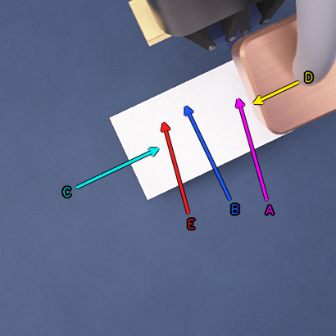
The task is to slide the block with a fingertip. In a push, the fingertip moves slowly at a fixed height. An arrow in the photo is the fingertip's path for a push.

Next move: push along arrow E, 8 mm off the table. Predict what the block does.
It slides, and turns clockwise by about 35° (seen from above).

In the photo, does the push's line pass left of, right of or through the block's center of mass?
Left of it

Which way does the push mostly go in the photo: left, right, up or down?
up

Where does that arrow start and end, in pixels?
From (188, 212) to (163, 123)
